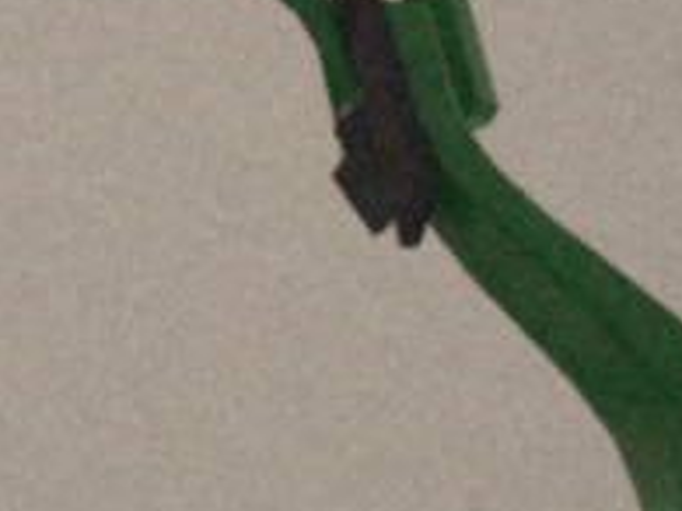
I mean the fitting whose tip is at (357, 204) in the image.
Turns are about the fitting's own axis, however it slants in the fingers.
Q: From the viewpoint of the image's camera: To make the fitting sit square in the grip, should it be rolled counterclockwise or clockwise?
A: clockwise
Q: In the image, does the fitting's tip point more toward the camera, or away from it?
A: toward
